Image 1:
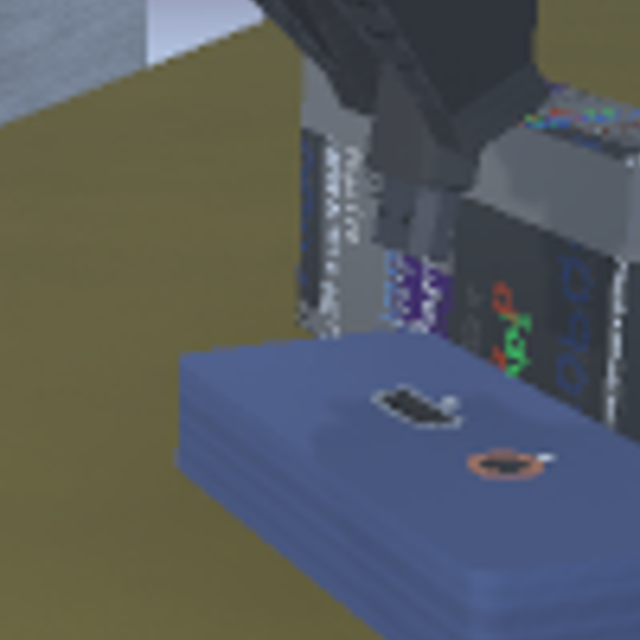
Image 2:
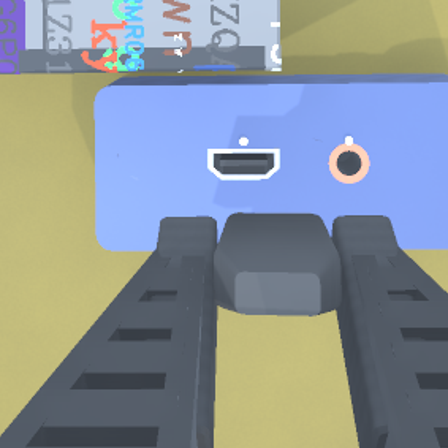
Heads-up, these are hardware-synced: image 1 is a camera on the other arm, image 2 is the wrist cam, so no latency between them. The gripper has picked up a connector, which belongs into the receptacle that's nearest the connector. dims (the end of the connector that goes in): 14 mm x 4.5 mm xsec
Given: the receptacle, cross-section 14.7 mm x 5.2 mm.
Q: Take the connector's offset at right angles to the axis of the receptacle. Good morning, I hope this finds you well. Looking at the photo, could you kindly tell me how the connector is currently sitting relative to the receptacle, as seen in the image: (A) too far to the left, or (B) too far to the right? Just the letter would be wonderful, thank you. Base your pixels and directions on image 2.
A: B

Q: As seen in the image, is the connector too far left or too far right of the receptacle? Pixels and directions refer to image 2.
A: Too far right

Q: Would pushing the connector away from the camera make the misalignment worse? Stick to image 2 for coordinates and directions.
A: Yes

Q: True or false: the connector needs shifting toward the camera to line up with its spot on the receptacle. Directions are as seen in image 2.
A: True

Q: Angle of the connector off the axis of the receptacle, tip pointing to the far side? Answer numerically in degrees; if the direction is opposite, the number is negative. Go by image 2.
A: 11.0

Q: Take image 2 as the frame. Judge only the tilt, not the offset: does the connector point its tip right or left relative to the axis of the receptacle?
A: Right
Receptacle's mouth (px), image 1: (413, 408)
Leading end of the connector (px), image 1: (405, 251)
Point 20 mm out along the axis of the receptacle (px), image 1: (418, 258)
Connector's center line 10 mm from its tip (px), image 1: (419, 171)
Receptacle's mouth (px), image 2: (243, 163)
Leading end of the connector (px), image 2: (274, 224)
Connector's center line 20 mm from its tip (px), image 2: (275, 254)
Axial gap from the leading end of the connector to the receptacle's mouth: 23 mm
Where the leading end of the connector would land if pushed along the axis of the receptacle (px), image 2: (267, 184)
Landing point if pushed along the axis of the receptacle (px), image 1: (398, 424)
